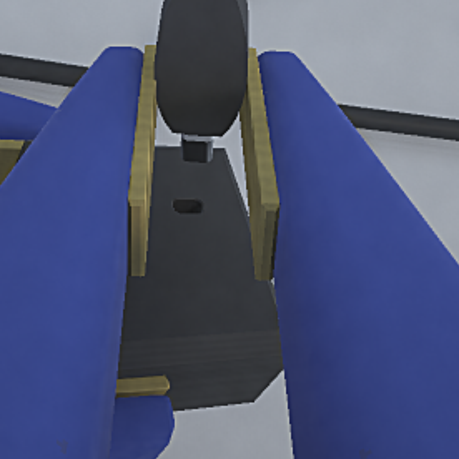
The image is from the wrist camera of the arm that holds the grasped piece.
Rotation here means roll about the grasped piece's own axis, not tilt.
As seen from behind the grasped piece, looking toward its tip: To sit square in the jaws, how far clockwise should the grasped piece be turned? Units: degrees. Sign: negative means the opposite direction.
-4
